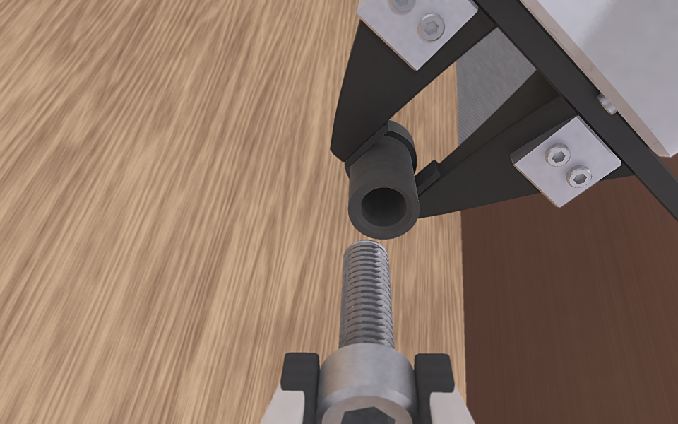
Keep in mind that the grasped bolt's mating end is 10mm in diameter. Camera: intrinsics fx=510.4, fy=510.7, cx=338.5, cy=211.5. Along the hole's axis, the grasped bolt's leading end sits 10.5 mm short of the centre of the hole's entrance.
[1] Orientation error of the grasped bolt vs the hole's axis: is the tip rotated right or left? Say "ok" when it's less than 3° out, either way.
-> ok
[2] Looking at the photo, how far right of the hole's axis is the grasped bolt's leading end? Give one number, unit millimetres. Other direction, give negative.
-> -4.3
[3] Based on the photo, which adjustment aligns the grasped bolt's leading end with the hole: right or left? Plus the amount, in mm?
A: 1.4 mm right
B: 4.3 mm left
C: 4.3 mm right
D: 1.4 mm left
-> C
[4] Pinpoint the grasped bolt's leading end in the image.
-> (365,257)
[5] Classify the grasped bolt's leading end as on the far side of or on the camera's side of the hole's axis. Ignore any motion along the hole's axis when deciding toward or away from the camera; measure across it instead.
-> Far side
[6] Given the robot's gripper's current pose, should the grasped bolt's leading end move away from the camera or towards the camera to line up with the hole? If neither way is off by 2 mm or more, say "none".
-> Towards
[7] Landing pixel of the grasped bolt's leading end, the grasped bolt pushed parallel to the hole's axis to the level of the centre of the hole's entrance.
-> (365,229)
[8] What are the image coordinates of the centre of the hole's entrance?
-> (383,210)
